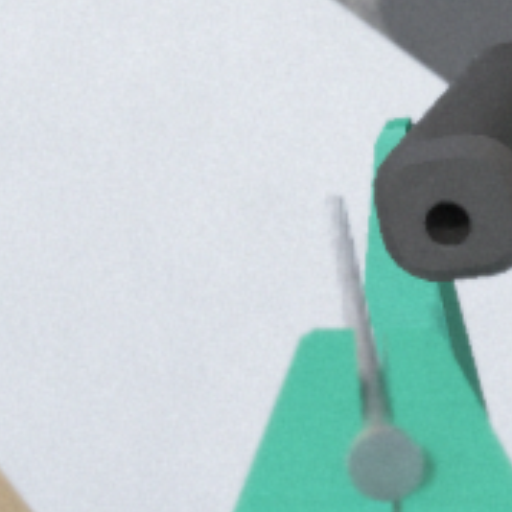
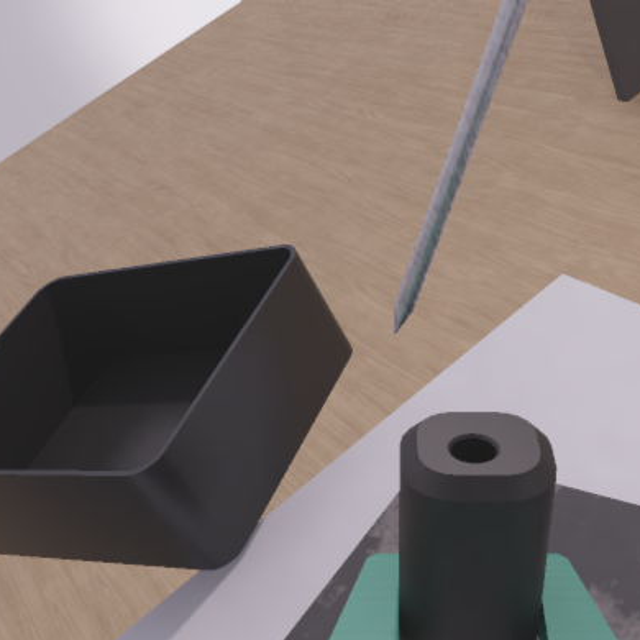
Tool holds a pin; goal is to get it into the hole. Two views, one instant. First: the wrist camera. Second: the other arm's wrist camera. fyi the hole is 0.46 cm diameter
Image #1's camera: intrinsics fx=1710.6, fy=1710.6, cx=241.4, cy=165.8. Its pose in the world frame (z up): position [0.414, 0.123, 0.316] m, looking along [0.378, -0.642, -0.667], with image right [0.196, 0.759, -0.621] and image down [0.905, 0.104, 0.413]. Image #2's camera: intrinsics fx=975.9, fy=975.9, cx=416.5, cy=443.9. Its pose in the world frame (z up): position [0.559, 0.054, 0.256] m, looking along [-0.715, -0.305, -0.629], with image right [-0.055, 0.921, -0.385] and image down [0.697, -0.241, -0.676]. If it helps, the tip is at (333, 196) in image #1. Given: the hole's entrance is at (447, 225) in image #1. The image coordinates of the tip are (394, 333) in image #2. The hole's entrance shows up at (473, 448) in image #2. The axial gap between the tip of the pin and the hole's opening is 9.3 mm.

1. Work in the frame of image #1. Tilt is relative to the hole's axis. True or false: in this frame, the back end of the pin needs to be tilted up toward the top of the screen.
False
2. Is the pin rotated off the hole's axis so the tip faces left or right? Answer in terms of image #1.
Left
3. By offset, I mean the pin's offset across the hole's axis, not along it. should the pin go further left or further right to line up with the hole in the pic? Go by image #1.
further right
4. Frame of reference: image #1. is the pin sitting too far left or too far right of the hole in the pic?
too far left
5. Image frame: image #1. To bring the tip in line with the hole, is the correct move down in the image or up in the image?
Down
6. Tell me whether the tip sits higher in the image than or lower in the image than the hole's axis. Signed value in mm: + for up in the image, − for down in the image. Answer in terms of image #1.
5
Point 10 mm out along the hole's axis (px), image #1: (426, 256)
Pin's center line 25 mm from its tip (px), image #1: (348, 274)
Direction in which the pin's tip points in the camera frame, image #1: [0.00, -0.24, 0.97]
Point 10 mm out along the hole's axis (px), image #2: (478, 361)
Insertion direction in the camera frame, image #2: [-0.01, 0.82, 0.57]
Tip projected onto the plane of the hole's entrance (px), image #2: (394, 411)
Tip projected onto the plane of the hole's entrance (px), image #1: (356, 170)
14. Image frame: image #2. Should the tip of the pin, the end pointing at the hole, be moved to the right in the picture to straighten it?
Yes
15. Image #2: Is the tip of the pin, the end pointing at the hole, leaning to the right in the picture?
No
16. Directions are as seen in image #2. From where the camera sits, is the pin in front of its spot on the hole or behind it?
behind
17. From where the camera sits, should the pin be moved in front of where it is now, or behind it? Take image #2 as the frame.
in front
